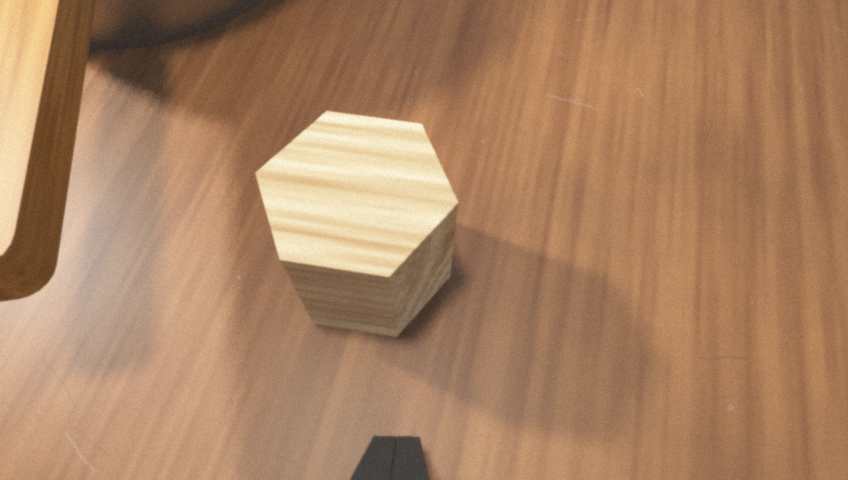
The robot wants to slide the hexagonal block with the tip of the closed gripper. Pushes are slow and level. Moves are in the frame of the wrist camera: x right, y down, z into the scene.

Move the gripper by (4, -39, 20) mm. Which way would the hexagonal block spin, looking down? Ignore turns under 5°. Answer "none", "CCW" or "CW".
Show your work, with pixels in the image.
The push goes from (396, 470) to (416, 299).
In the image, it goes mostly up.
The center of mass is at (363, 230). Projected to the push's height, it's at (367, 252).
The push's line passes right of the center of mass.
Pushing up, right of the center of mass, turns it counterclockwise.
Answer: CCW

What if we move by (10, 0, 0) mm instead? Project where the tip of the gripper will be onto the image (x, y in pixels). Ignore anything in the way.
(439, 470)
